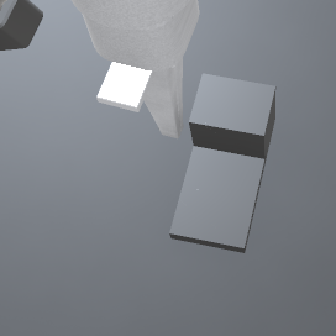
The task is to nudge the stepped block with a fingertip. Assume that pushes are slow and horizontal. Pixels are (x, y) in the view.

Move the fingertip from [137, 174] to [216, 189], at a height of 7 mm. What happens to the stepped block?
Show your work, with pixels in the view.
In the view, it goes mostly right.
The center of mass is at [229, 141]. Projected to the push's height, it's at [230, 148].
The push's line passes below the center of mass.
Pushing right, below the center of mass, turns it counterclockwise.
Answer: It slides, and turns counterclockwise by about 30° (seen from above).
